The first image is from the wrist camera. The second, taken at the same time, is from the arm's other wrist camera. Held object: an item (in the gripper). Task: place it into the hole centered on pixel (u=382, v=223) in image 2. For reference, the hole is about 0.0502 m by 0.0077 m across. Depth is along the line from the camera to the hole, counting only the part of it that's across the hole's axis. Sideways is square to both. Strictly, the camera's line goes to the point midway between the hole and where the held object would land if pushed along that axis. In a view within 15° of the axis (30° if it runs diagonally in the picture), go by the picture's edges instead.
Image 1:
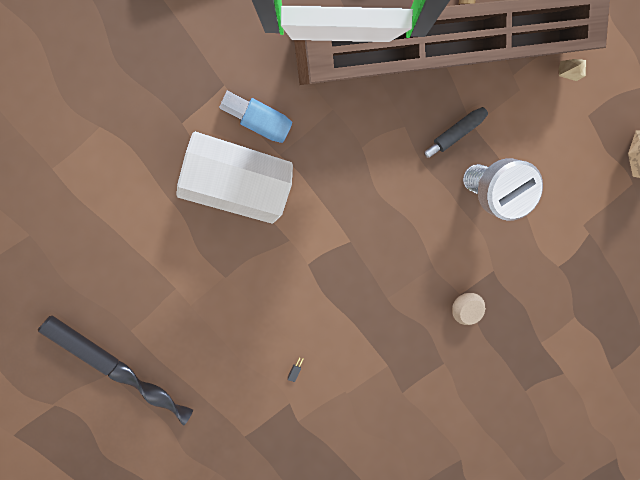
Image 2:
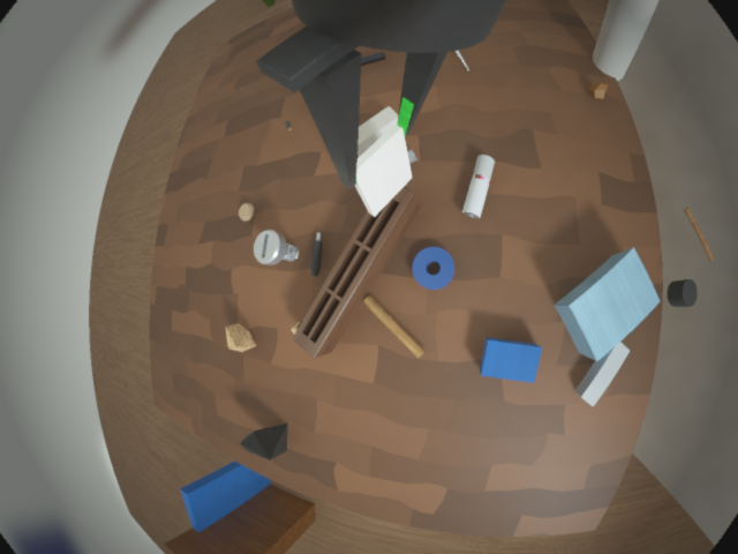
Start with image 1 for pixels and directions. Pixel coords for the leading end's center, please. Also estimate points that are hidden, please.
x=340, y=33
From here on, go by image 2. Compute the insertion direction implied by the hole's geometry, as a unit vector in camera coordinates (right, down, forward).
[0.36, 0.08, 0.93]
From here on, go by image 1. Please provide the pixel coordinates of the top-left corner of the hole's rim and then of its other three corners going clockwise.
x=330, y=31, x=418, y=22, x=418, y=37, x=332, y=46
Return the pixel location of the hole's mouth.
x=375, y=34
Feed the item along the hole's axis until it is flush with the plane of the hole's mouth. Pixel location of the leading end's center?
x=332, y=38
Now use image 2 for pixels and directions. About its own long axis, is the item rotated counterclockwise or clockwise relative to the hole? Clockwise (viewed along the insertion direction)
Clockwise
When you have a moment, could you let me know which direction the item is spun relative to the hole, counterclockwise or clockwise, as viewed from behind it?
Clockwise
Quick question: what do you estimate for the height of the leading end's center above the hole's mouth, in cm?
1.8
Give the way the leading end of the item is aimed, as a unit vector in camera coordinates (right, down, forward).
[0.25, 0.25, 0.93]
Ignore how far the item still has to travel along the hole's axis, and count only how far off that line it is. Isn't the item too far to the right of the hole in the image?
Yes
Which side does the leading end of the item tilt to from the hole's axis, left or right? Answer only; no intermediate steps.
Left
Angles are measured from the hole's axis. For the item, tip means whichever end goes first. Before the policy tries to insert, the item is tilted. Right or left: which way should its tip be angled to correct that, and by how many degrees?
Right, 6 degrees
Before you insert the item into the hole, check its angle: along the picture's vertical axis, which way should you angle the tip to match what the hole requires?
Up
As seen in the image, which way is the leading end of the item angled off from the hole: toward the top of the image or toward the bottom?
bottom
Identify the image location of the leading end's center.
x=390, y=194
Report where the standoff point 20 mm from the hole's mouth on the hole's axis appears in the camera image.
x=375, y=217
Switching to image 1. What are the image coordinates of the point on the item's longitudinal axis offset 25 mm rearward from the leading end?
x=342, y=28
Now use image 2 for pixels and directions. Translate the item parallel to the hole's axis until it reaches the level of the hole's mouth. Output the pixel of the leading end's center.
x=396, y=201
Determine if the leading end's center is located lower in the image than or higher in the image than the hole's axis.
Higher
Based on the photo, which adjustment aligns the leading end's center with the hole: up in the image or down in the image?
Down
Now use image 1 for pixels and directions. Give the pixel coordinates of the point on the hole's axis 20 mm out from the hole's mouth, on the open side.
x=387, y=29
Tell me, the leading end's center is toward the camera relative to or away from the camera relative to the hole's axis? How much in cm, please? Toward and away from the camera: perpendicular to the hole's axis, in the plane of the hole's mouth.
2.3 cm toward
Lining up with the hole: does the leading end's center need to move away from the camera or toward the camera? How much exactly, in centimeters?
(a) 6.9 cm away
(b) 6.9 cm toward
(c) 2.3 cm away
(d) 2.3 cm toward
c
